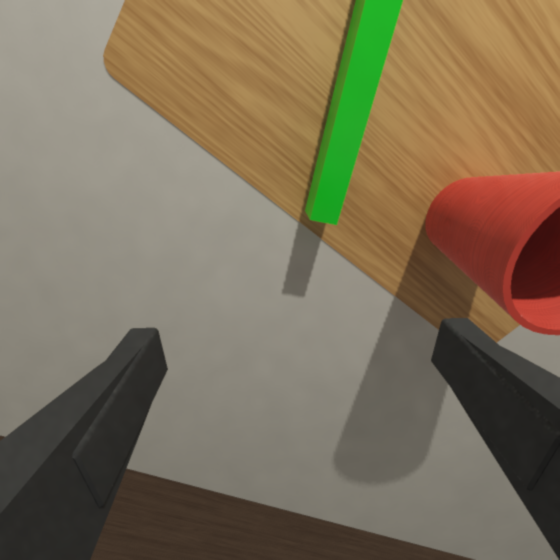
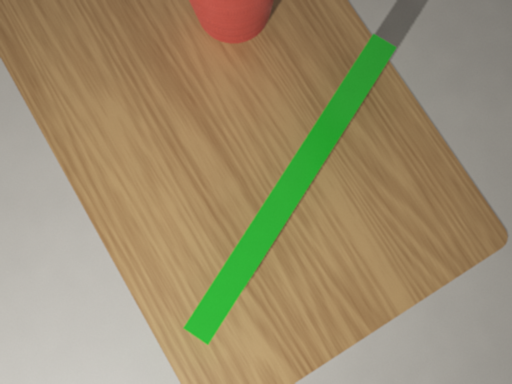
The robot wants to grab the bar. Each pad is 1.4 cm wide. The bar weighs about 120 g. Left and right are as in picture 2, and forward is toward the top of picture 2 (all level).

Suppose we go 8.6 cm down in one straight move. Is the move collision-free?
Yes.
